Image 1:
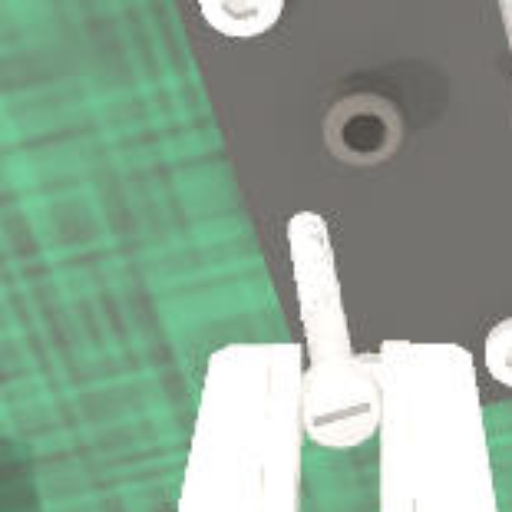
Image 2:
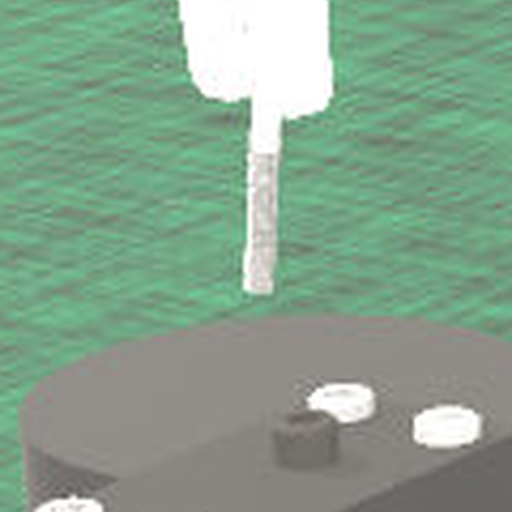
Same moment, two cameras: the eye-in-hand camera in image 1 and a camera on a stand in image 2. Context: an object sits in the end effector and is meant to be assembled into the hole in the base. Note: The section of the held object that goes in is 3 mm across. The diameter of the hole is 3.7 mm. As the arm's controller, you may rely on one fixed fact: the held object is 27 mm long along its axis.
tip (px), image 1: (307, 228)
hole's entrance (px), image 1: (364, 133)
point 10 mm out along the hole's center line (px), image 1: (369, 195)
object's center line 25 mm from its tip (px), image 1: (339, 398)
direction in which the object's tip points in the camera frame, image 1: [-0.09, -0.51, 0.86]
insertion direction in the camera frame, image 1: [-0.02, -0.58, 0.82]
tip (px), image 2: (259, 288)
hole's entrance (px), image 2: (304, 418)
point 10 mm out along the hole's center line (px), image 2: (297, 323)
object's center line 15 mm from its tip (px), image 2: (264, 143)
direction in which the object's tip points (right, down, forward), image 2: [-0.04, 0.90, 0.43]
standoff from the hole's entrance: 12.7 mm
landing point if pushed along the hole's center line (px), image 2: (267, 409)
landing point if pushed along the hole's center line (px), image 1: (305, 147)
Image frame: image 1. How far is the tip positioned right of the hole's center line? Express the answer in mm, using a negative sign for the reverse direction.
-4.9
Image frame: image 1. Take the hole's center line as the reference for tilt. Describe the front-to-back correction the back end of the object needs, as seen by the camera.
Leaning away from the camera
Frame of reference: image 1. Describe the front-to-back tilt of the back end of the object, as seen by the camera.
Leaning toward the camera
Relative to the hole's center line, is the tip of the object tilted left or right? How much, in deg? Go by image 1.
left, 4°
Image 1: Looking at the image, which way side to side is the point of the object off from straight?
Left
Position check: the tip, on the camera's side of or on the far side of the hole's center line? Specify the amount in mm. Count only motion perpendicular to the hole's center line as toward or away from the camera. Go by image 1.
far side, 1.0 mm
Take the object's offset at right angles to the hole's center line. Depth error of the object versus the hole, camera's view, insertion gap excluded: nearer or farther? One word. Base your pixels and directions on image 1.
farther
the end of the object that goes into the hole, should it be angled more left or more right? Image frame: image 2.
right
